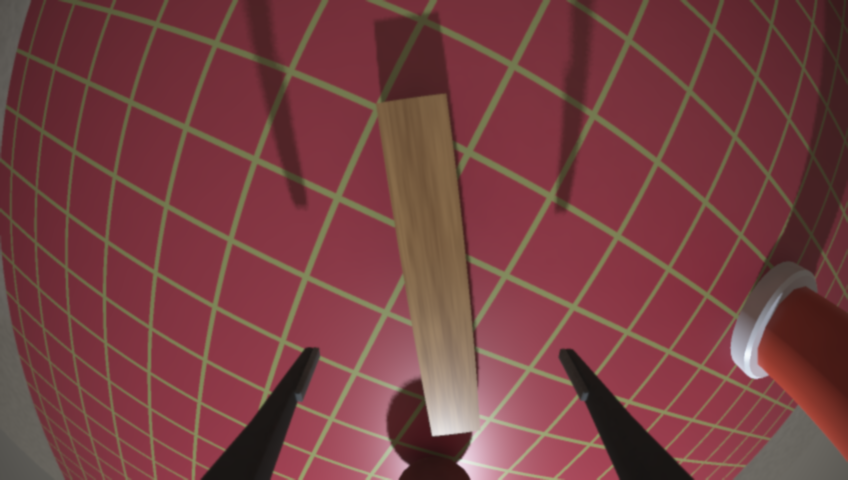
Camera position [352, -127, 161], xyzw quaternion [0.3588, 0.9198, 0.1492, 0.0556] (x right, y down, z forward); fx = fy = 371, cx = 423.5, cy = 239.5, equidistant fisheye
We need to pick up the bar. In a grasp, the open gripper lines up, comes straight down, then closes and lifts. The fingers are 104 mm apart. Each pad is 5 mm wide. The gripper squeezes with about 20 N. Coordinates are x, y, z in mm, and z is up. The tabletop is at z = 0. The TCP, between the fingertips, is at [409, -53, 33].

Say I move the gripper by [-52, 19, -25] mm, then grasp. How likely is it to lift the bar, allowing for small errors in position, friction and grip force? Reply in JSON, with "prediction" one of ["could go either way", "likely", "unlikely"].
{"prediction": "unlikely"}

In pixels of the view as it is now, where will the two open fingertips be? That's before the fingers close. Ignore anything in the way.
[438, 283] and [638, 281]

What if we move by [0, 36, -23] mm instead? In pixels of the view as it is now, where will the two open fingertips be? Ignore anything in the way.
[384, 370] and [579, 365]

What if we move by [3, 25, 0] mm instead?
[357, 388] and [578, 384]

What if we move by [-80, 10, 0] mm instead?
[480, 249] and [698, 251]
